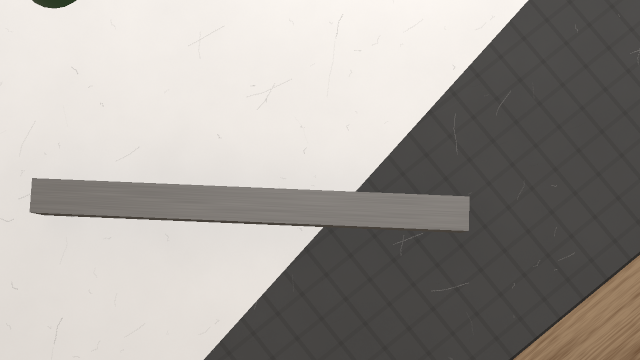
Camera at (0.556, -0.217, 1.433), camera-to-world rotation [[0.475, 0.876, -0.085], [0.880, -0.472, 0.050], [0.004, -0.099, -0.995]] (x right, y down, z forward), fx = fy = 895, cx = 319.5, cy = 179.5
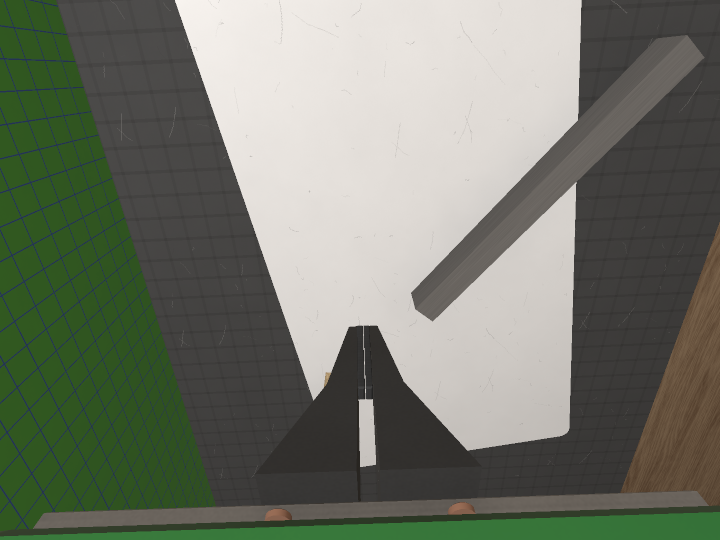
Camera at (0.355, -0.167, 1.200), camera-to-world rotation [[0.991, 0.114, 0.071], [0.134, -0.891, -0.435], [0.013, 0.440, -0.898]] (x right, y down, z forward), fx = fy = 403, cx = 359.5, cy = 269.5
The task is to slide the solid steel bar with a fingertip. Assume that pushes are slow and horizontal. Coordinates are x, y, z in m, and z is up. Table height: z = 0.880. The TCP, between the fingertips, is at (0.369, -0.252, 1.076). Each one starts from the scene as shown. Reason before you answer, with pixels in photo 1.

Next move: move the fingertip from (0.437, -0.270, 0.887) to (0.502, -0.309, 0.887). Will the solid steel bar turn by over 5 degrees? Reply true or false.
Center of mass: (251, 206)
Path: (148, 139) to (141, 262)
Looking along the push, its line passes 0.066 m right of the center of mass.
Pushing on the right turns it counterclockwise.
Answer: true

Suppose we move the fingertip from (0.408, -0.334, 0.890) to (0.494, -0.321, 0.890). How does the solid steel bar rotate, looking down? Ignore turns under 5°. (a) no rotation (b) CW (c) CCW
Center of mass: (251, 206)
Path: (33, 146) to (116, 260)
Looking along the push, its line passes 0.085 m right of the center of mass.
Pushing on the right turns it counterclockwise.
Answer: c

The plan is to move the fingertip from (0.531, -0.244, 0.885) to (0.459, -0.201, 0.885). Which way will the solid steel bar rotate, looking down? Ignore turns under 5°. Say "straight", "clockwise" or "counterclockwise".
Center of mass: (251, 206)
Path: (258, 254) to (264, 119)
Looking along the push, its line passes 0.005 m right of the center of mass.
Pushing on the right turns it counterclockwise.
Answer: counterclockwise

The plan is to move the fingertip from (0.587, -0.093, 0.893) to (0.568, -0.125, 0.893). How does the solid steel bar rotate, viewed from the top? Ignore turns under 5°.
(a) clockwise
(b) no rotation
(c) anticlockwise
Center of mass: (251, 206)
Path: (520, 217) to (459, 214)
The line of the push goes through the center of mass.
That leaves almost no lever to turn it.
Answer: b
